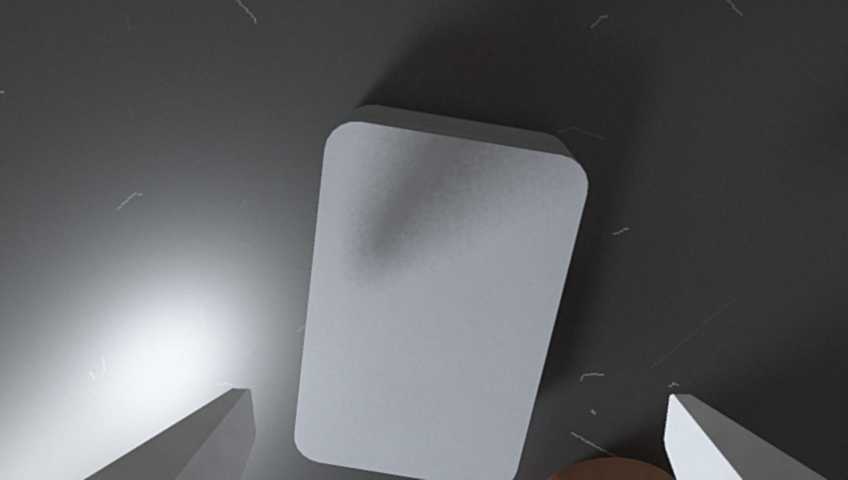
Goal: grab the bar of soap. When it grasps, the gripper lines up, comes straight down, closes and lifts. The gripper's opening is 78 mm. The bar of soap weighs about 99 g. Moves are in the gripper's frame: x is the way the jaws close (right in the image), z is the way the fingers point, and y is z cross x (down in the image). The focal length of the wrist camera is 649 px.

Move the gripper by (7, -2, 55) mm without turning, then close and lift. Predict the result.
A finger hits the bar of soap on the way in.
